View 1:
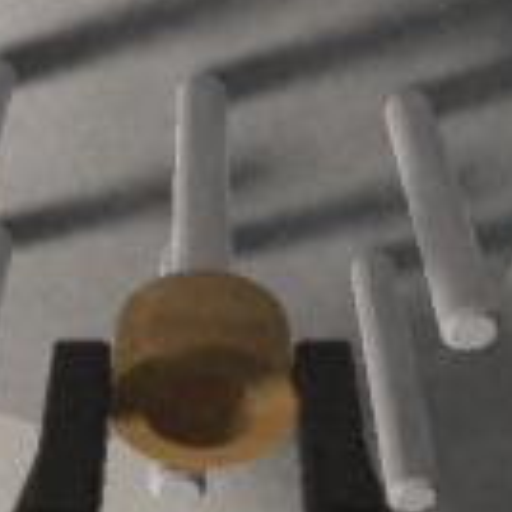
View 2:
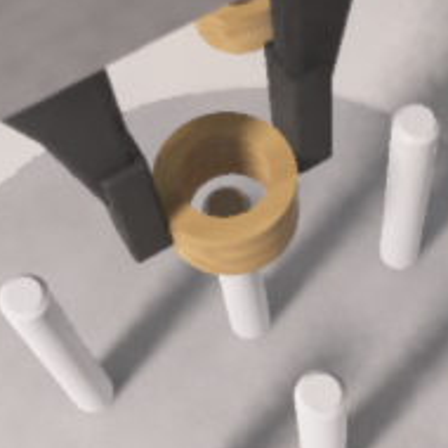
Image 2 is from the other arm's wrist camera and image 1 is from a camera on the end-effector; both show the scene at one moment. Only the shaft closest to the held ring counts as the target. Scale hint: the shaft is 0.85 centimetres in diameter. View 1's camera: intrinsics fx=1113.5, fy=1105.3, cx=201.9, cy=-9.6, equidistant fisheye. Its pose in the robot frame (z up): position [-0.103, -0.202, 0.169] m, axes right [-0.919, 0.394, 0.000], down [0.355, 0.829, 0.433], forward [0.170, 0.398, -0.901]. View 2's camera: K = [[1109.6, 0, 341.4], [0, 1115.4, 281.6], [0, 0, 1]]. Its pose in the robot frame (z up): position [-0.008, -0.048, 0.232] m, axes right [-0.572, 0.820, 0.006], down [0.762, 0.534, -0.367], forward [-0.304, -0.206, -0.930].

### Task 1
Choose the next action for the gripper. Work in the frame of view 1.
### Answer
It's lined up and straight, so slide it straight on.
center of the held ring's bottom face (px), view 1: [202, 332]
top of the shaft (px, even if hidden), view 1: [202, 321]
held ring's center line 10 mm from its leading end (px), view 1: [202, 387]
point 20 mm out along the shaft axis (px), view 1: [202, 434]
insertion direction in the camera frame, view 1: [0.00, -0.43, 0.90]
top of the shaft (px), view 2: [226, 205]
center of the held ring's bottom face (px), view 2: [232, 213]
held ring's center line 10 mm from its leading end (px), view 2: [226, 187]
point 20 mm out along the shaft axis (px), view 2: [214, 148]
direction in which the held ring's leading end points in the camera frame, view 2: [-0.01, 0.36, 0.93]
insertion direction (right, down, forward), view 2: [-0.01, 0.37, 0.93]
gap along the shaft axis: 0 mm
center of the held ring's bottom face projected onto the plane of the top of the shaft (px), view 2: [232, 213]
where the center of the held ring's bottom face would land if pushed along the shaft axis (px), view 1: [202, 331]

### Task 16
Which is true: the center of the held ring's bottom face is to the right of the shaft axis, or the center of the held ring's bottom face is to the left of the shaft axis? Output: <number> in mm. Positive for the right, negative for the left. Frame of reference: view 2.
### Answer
1
